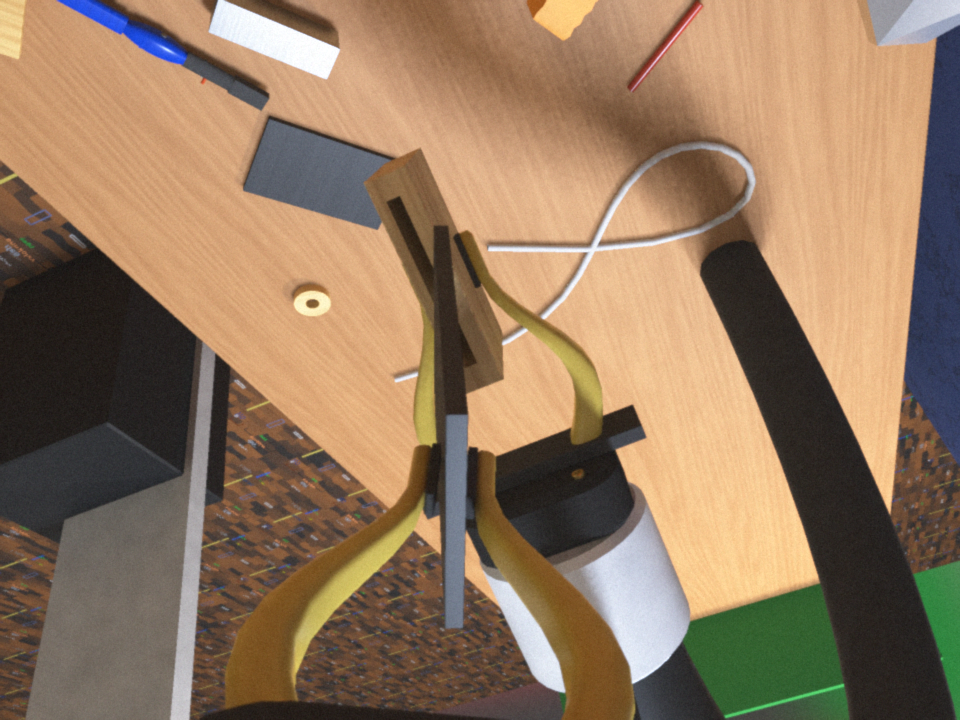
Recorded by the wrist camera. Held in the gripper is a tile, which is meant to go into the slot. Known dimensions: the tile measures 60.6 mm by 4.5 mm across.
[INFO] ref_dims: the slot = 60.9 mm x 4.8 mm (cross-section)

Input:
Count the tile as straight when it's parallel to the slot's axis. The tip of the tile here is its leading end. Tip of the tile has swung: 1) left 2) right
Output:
1
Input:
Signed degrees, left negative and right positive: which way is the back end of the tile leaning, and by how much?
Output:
+7°
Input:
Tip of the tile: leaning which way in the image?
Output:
Left
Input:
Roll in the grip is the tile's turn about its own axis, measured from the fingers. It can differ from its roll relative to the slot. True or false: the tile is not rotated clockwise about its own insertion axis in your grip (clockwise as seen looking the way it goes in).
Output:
True
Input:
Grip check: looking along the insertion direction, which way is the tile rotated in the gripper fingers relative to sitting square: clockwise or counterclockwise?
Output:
Counterclockwise
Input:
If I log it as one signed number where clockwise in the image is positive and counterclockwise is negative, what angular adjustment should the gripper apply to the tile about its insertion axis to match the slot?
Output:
-25°
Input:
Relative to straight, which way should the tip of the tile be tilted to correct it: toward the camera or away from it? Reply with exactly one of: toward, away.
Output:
away
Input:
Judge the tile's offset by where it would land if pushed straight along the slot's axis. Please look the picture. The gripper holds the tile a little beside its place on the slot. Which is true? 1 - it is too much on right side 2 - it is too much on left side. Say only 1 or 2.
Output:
1
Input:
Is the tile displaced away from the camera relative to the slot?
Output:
Yes
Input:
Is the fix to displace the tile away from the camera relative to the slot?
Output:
No
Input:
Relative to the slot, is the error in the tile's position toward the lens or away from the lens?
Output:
Away from the lens
